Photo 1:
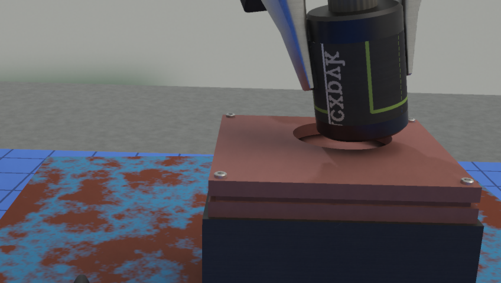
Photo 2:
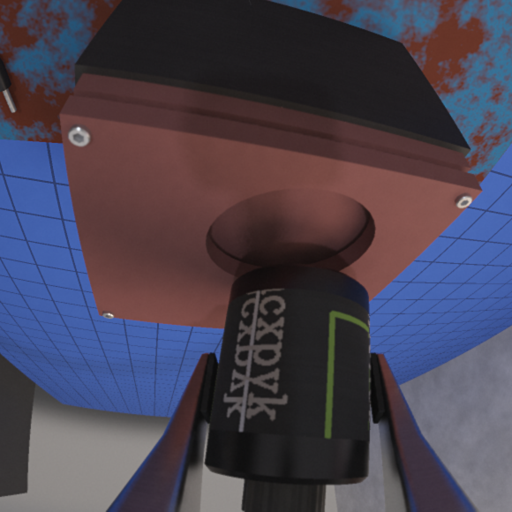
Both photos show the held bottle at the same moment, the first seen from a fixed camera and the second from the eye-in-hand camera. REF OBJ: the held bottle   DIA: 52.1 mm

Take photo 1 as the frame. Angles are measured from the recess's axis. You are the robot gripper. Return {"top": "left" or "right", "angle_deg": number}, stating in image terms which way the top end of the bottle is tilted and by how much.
{"top": "left", "angle_deg": 8.5}
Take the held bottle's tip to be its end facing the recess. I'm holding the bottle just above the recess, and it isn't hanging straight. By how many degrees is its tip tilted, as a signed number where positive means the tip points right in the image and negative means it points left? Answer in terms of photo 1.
8.5°
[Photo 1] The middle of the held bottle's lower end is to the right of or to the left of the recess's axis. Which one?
right
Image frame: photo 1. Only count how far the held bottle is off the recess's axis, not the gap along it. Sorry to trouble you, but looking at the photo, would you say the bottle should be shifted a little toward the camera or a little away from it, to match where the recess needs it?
away
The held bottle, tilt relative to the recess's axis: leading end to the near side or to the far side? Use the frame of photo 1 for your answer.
far side
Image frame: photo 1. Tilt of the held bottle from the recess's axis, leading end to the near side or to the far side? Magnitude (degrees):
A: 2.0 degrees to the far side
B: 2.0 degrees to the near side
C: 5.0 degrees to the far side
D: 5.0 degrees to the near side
C
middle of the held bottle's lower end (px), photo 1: x=362, y=126
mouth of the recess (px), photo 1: x=342, y=134
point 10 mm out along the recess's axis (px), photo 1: x=343, y=118
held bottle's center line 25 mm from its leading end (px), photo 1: x=358, y=85
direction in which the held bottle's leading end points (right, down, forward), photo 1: [0.13, 0.93, 0.35]
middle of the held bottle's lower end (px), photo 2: x=299, y=294
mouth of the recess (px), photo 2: x=291, y=245
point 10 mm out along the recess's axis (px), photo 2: x=294, y=269
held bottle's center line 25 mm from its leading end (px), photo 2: x=295, y=357
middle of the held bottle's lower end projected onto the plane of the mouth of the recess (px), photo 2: x=297, y=271
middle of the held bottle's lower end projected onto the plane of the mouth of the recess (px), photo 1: x=360, y=143
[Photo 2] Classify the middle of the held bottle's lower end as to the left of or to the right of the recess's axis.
right
